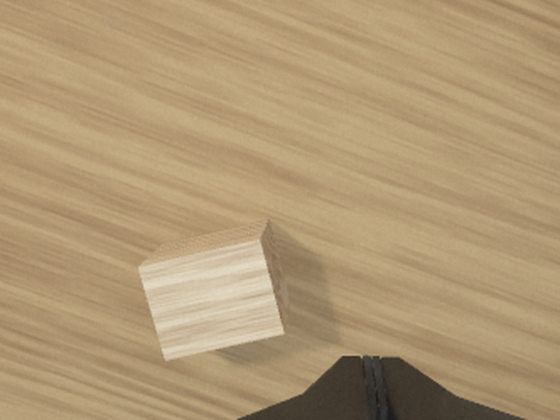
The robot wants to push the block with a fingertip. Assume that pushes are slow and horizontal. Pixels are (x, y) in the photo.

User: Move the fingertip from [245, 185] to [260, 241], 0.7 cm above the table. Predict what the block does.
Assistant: It slides, and turns clockwise by about 25° (seen from above).
